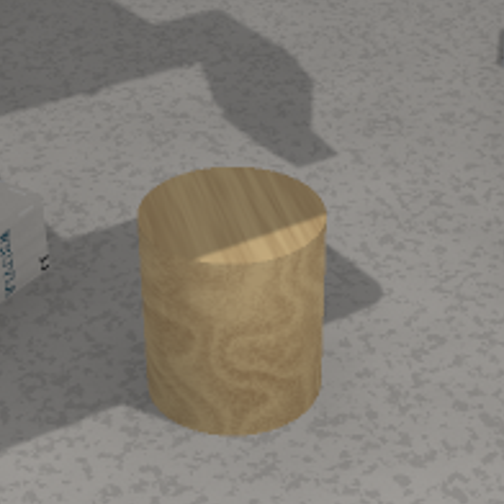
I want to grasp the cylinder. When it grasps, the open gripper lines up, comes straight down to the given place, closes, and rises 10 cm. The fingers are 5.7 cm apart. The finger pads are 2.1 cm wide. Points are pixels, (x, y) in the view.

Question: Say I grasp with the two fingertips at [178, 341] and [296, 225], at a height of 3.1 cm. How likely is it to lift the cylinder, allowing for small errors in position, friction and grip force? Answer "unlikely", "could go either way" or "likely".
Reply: likely
